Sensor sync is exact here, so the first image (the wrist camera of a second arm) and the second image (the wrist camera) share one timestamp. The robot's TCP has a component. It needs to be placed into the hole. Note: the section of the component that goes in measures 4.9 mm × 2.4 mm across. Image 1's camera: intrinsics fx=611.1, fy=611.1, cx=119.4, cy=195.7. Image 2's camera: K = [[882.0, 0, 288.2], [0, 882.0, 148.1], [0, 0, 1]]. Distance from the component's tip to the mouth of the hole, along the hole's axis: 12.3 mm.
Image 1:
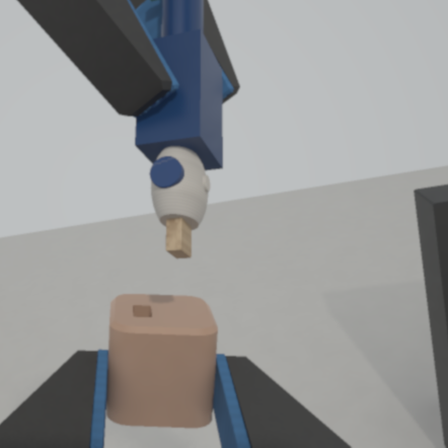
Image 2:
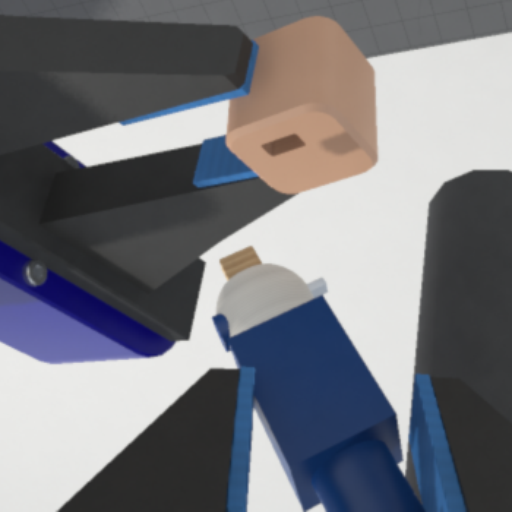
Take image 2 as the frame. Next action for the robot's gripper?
Tilt the component's rear end 24.3 degrees left and 17.1 degrees away from the camera, pivoting on its tip. Roll it 24.6 degrees counterclockwise, as seen from its rear end. Shift the component 5.3 mm right and 9.2 mm towards the camera. Then push it straight in.

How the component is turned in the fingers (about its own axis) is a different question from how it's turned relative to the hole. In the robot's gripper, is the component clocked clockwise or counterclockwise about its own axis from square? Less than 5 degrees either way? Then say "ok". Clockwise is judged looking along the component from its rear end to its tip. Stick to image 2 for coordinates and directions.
Counterclockwise

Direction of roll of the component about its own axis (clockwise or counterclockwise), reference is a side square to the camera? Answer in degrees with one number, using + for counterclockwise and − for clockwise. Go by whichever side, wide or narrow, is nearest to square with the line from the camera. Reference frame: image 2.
-7.7
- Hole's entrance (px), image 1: (142, 311)
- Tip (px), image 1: (178, 254)
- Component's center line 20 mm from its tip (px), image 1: (180, 129)
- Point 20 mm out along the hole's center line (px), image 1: (147, 190)
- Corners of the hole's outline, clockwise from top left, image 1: (132, 305), (150, 305), (152, 317), (133, 316)
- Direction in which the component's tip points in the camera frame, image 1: [-0.05, 0.94, -0.34]
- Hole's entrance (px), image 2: (283, 145)
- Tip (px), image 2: (236, 257)
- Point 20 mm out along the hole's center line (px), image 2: (278, 279)
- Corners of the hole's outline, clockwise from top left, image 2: (259, 145), (295, 133), (307, 145), (271, 157)
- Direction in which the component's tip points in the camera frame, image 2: [-0.40, -0.57, 0.72]
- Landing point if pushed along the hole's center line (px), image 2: (242, 181)
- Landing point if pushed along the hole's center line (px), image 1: (174, 334)

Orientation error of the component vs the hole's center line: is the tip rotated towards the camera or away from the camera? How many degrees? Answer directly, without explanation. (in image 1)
29.5 degrees towards

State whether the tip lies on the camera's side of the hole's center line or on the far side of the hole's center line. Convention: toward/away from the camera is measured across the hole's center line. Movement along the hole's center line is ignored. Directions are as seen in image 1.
Camera's side

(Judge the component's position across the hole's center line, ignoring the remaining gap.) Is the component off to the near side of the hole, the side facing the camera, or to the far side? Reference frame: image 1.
near
